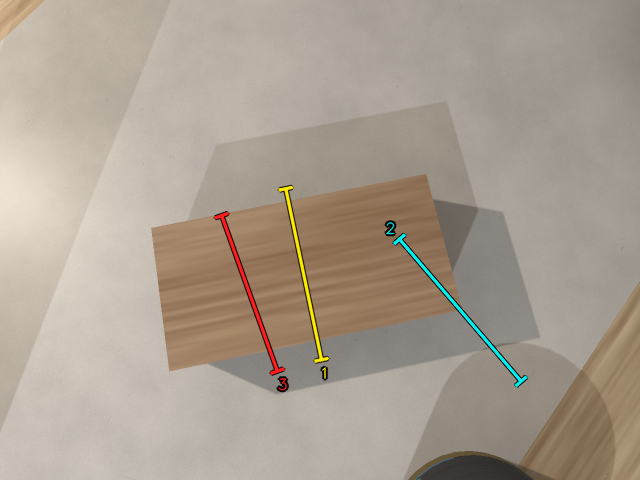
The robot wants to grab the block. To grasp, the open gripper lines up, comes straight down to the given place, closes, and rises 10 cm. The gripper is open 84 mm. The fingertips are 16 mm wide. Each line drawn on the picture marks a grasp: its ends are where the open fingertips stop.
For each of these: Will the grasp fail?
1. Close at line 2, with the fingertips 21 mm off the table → Yes
